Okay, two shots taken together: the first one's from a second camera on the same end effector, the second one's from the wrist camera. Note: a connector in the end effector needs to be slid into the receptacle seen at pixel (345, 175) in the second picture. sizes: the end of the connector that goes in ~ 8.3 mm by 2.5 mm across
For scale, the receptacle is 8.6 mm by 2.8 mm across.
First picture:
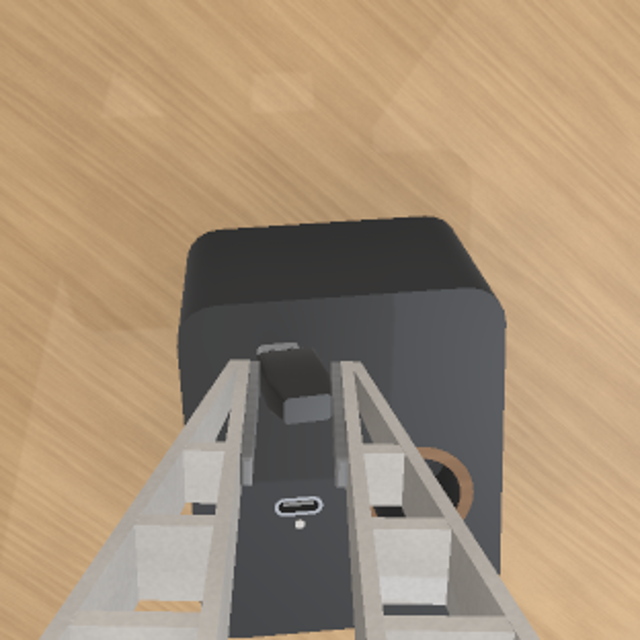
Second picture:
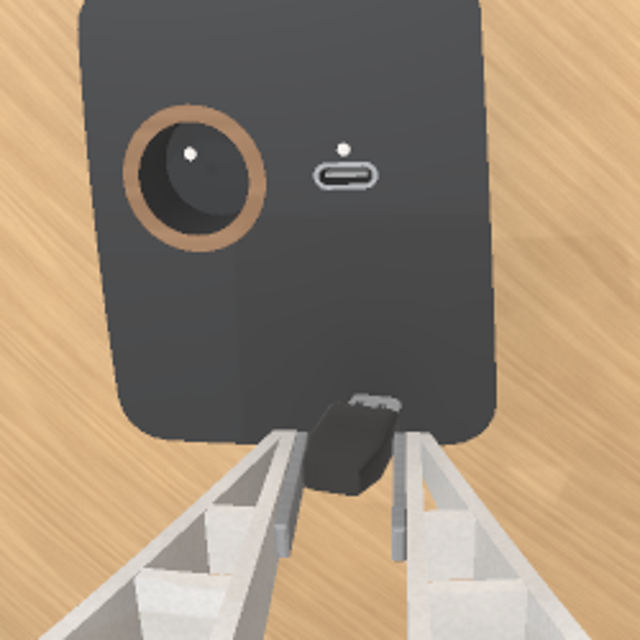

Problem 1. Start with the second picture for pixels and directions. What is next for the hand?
Swing the connector's back end 8 degrees right and 7 degrees to the near side, pivoting on its leading end. Twist it 3 degrees counterclockwise, as seen from its back end. Move the connector 1.7 cm left and 3.4 cm to the near side. Then push it straight in.
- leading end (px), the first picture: (277,349)
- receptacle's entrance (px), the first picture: (298,506)
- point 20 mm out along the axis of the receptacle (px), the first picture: (306,576)
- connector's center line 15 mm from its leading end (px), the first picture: (295,384)
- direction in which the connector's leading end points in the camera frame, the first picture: [-0.23, -0.22, 0.95]
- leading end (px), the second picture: (376,401)
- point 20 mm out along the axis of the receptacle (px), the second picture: (325,205)
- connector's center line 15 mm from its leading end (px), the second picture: (349,448)
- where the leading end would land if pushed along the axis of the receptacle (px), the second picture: (377,397)
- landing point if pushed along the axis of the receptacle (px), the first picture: (277,344)
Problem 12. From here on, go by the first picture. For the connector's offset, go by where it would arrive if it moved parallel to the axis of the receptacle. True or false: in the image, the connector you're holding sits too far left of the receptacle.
True
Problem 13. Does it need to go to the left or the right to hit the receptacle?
right
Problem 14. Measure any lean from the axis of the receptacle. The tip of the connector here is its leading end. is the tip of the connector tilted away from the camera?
yes
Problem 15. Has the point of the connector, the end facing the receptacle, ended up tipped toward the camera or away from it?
Away from it
